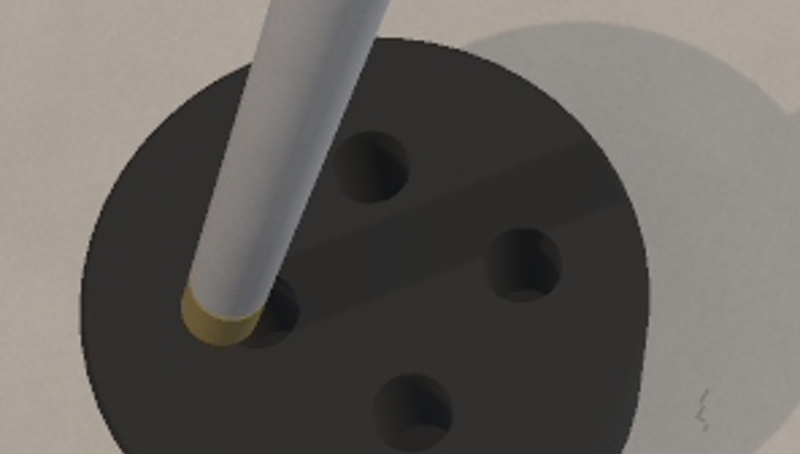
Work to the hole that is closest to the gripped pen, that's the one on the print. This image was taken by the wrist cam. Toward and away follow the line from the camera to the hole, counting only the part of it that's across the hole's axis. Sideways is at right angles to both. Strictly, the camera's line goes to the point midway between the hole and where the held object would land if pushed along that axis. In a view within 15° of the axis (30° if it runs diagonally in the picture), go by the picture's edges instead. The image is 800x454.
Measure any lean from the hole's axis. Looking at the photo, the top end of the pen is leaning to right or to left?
right
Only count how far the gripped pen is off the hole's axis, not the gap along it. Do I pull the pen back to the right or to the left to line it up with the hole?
right
